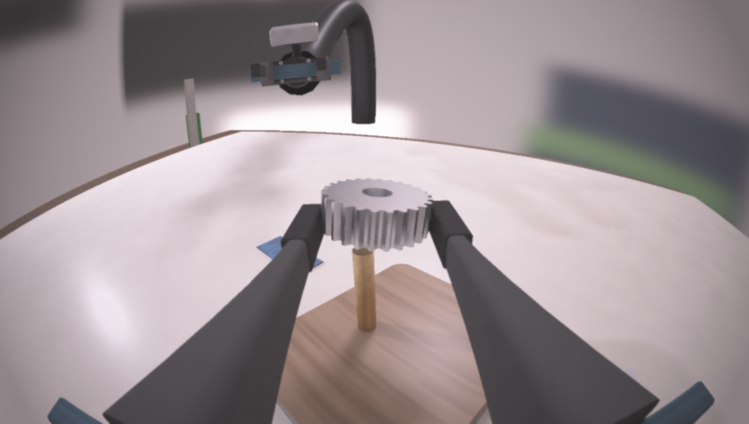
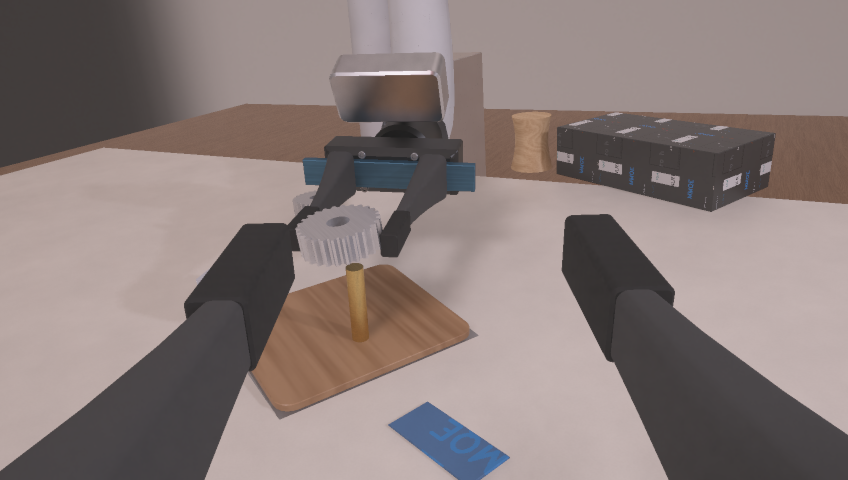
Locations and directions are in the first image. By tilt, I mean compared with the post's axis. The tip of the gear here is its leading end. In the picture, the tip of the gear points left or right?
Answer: left
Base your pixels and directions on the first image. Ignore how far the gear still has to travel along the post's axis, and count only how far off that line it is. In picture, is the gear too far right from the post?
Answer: Yes
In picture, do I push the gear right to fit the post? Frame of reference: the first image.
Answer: No
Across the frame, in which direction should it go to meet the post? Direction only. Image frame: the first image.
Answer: left
